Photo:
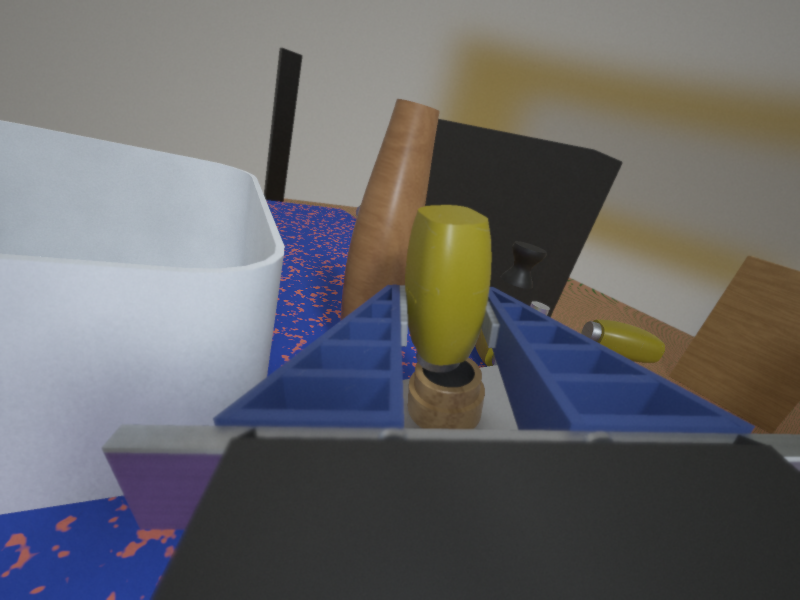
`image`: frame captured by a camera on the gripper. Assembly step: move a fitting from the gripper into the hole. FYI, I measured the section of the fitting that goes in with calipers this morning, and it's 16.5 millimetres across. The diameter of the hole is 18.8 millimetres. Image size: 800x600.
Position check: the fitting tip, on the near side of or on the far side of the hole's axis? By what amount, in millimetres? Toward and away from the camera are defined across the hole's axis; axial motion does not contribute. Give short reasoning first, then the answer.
Tip at [438, 359], hole at [448, 370]
Gap along the axis ≈ 2.6 mm
Pushed straight in, it lands at [437, 365]
Its miss has a component of 3.8 px to the far side
Scale that way ≈ 1.64 px/mm
Offset = 3.8 / 1.64 = 2.3 mm
=> 2.3 mm to the far side
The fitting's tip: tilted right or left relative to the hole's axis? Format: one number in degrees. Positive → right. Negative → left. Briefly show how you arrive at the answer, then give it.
Tip at [438, 359]
50 mm back along its center line: [450, 228]
If it were straight, that would be at [450, 228]
The difference has a component of 0.0 px right
At about 3.23 px/mm, that's 0.0 / 3.23 = 0.0 mm
Its rear end leans asin(0.0 / 50) = 0° that way
=> 0
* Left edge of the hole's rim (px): [423, 367]
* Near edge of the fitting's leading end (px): [436, 372]
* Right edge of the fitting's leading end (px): [459, 362]
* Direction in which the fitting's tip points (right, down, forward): [-0.03, 0.89, 0.46]
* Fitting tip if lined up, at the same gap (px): [449, 364]
